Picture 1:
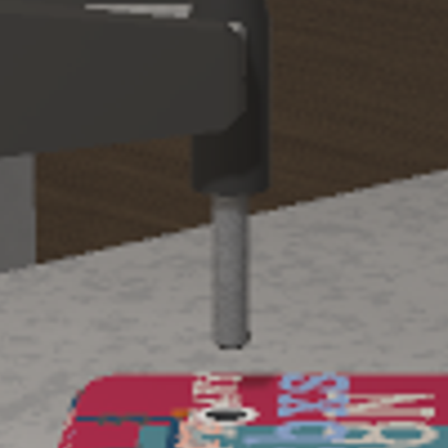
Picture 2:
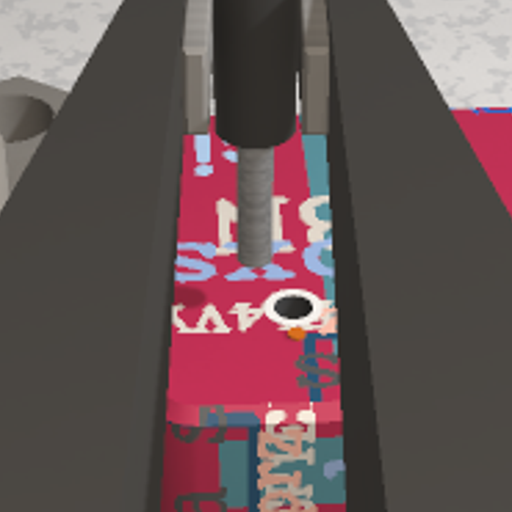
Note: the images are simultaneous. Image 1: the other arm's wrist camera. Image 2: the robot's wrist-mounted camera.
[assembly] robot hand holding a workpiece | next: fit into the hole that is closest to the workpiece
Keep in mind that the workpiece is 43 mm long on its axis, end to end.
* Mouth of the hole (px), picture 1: [226, 415]
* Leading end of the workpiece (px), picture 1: [231, 346]
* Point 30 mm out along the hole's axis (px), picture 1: [224, 146]
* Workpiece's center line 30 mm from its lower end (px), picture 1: [229, 77]
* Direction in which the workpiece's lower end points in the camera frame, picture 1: [0.03, 0.93, 0.35]
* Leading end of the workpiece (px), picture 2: [254, 261]
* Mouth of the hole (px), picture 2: [293, 307]
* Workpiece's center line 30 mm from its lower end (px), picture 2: [255, 28]
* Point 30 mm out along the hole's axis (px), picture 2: [298, 84]
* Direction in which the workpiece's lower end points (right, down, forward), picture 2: [0.00, 0.91, 0.41]
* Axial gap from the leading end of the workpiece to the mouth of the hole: 0.0065 m
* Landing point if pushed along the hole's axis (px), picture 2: [254, 306]
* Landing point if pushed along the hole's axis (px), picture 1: [232, 403]
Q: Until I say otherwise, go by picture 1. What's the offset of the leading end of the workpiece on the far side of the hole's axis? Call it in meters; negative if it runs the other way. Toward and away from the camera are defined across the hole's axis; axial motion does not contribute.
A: 0.0044
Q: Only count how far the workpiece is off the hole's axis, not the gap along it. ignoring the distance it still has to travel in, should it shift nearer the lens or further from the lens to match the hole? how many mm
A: nearer the lens, 4.4 mm
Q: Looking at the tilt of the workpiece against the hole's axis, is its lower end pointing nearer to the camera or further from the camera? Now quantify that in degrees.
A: 0.0°
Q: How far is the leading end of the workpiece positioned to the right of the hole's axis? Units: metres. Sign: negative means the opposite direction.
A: 0.0006
